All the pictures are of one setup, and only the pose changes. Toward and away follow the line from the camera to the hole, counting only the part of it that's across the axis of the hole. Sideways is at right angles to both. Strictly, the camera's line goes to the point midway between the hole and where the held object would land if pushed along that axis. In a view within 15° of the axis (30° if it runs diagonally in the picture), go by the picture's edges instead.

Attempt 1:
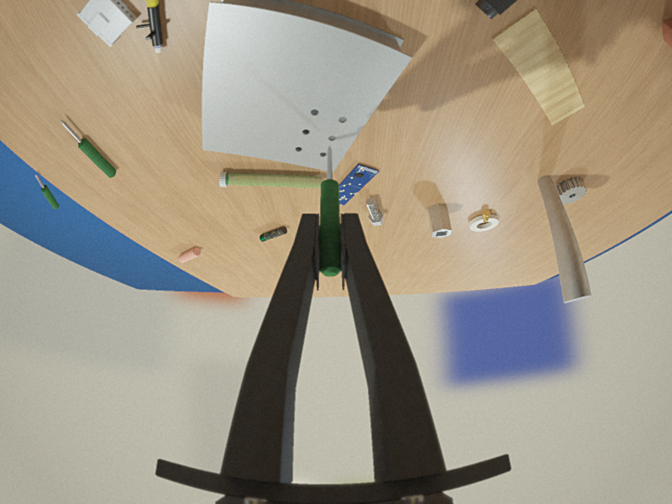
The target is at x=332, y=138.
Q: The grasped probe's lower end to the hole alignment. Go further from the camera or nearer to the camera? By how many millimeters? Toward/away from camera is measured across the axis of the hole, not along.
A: 1 mm nearer
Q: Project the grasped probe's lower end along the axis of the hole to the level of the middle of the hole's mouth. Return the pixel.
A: x=329, y=139
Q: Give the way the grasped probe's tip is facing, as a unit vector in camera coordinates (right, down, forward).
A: [-0.02, -0.92, 0.40]

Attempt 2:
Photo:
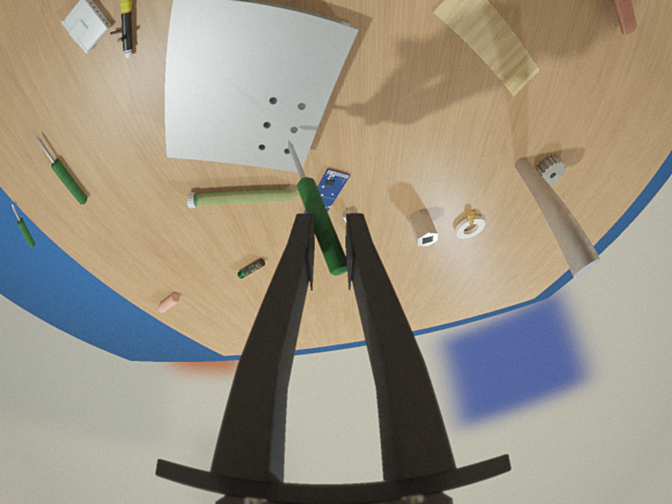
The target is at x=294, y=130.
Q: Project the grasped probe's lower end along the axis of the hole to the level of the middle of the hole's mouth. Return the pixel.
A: x=288, y=130
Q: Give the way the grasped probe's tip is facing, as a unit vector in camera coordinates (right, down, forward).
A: [-0.37, -0.91, 0.21]

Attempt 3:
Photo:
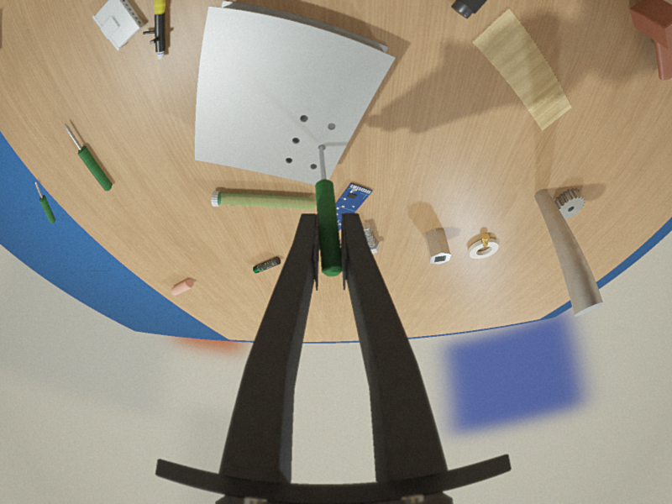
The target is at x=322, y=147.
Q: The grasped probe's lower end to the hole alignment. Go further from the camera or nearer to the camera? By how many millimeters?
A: 2 mm further
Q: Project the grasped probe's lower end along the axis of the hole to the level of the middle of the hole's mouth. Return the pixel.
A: x=320, y=145
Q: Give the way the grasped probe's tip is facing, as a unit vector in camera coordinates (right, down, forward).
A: [-0.09, -0.91, 0.40]

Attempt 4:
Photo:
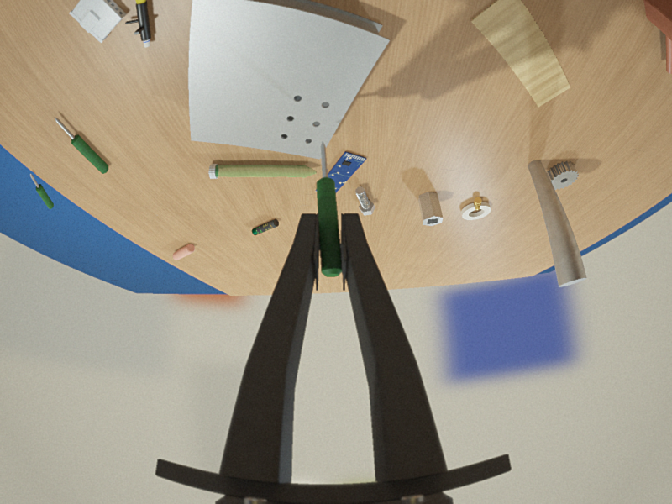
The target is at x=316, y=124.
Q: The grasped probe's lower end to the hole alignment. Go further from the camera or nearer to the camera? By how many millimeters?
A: 1 mm nearer
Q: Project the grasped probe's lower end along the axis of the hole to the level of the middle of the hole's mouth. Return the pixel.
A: x=322, y=125
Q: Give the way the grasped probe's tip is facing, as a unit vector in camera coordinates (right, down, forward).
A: [-0.08, -0.94, 0.34]

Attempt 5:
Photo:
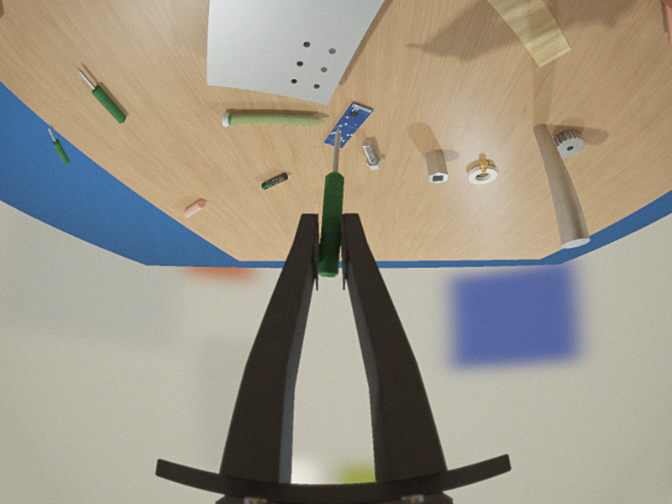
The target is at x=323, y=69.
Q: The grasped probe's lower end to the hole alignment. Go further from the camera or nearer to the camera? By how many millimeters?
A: 1 mm nearer
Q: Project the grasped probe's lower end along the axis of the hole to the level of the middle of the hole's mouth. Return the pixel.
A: x=339, y=71
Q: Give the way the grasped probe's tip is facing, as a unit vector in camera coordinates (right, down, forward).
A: [0.06, -0.99, 0.13]

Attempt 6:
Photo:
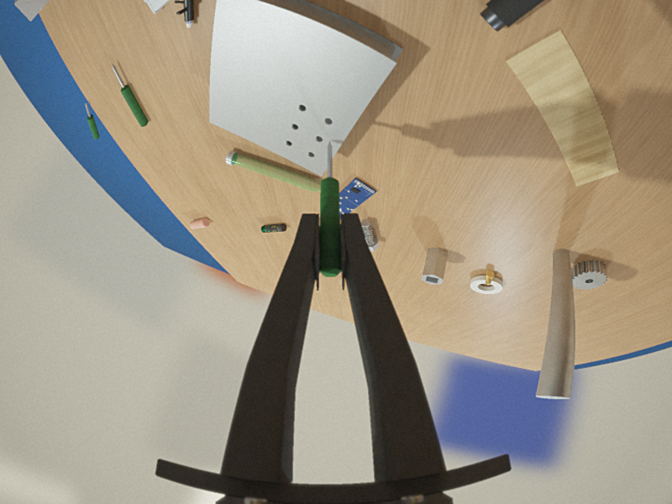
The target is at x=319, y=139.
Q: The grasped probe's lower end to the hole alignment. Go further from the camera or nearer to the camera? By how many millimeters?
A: 4 mm further
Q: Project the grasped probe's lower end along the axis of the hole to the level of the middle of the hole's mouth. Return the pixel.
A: x=330, y=140
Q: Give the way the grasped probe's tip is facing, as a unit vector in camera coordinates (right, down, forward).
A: [-0.01, -0.94, 0.34]

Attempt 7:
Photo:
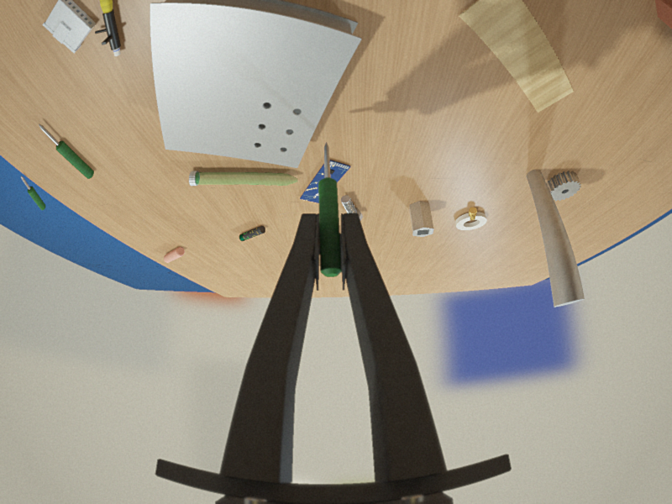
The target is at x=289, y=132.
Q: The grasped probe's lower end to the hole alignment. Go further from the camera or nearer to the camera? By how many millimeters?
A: 5 mm nearer
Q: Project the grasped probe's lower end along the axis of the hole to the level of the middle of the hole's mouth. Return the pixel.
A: x=326, y=139
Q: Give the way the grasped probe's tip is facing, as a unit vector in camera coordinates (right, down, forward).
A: [-0.04, -0.93, 0.35]
